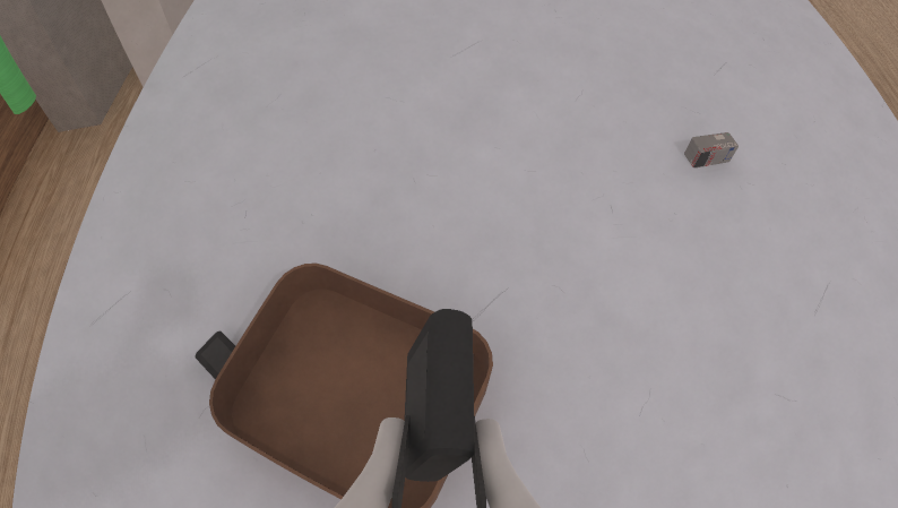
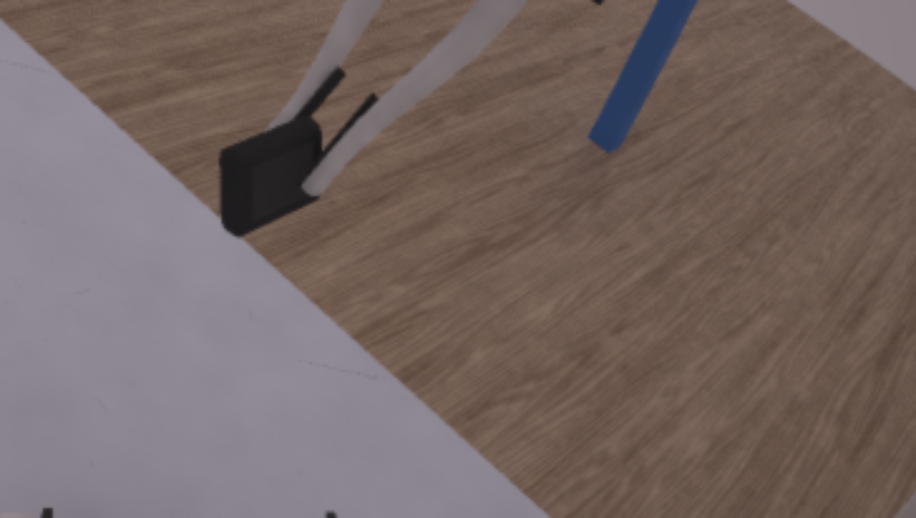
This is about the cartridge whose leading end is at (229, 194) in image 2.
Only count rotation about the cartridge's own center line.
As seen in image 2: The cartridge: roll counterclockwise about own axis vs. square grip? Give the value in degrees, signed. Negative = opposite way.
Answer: 17.2
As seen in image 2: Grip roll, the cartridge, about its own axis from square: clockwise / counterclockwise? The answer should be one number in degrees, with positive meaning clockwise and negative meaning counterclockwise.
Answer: -17.2
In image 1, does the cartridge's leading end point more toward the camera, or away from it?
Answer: away
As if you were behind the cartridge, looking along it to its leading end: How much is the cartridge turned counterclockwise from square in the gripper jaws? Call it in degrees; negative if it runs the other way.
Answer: -17.2
